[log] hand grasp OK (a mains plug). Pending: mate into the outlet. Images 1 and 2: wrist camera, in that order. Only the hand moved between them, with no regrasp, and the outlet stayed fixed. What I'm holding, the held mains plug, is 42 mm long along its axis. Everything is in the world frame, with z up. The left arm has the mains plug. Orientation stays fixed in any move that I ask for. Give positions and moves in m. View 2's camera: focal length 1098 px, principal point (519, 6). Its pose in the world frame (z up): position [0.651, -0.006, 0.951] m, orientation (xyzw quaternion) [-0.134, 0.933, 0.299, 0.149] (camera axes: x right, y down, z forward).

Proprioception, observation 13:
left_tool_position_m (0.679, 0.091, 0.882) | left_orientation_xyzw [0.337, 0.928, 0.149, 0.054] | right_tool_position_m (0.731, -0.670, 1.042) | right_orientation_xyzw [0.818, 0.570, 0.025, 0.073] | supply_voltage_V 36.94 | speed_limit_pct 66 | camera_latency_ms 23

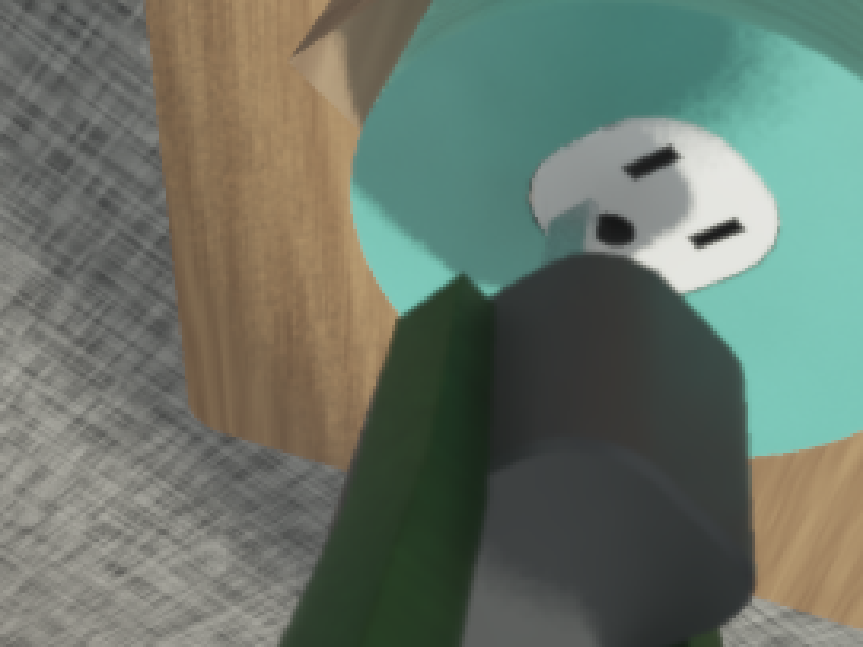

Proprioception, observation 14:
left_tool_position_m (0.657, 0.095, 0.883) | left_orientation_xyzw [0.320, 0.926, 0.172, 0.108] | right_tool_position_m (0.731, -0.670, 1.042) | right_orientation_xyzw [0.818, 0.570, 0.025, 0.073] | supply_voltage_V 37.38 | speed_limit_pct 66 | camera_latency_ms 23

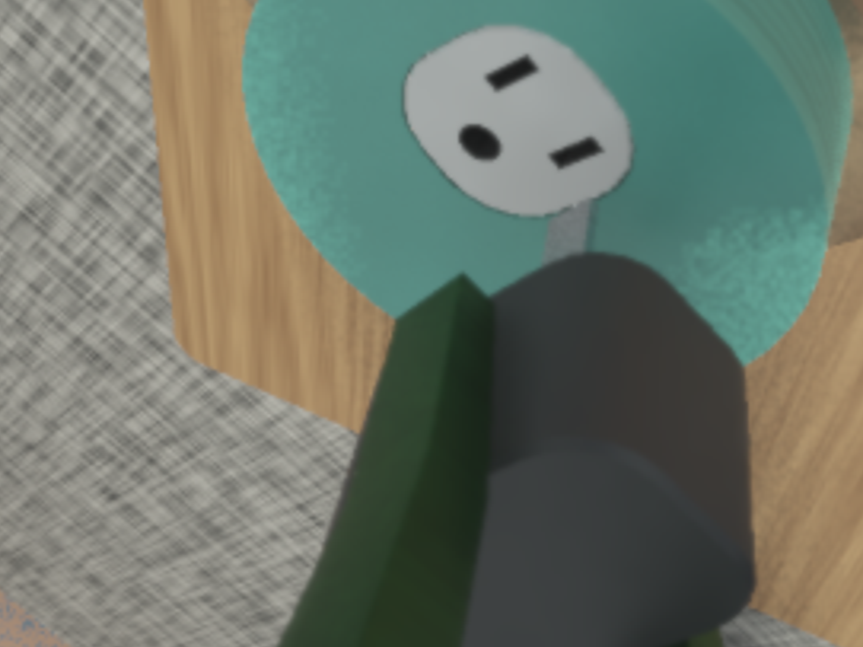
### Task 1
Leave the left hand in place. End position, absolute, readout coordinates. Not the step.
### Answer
(0.657, 0.095, 0.883)
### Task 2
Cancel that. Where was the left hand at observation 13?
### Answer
(0.679, 0.091, 0.882)
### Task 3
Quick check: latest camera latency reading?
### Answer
23 ms
